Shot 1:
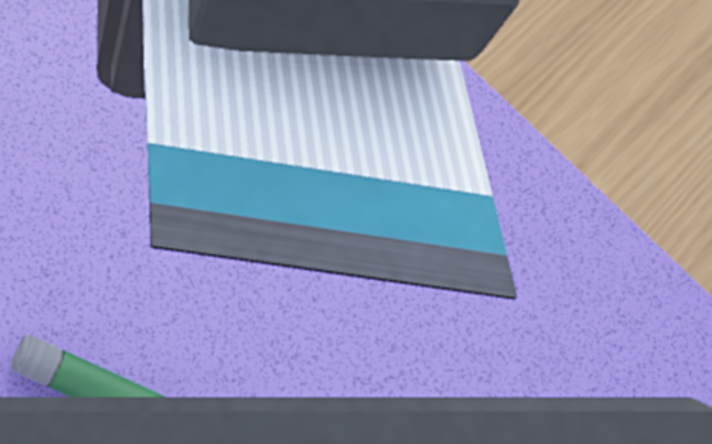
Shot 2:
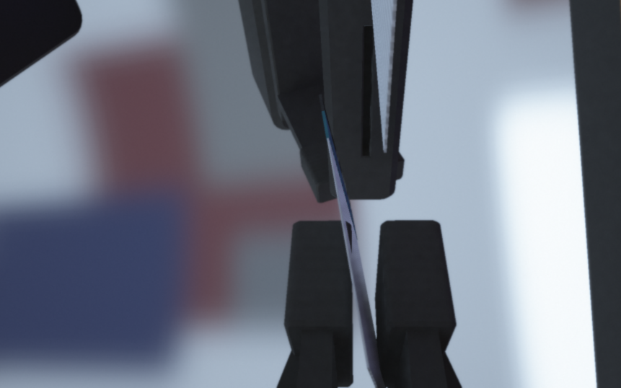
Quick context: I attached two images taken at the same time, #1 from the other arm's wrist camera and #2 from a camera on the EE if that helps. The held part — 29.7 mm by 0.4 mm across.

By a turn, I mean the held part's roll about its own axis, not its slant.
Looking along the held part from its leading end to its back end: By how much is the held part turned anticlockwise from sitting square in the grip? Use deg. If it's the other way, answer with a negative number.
-8
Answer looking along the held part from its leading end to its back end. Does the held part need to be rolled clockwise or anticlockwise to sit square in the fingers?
Anticlockwise
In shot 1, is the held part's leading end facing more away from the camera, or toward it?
Toward
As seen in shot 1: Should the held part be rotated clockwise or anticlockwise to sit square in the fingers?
Anticlockwise
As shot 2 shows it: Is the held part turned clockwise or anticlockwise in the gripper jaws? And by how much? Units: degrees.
Anticlockwise, 8 degrees
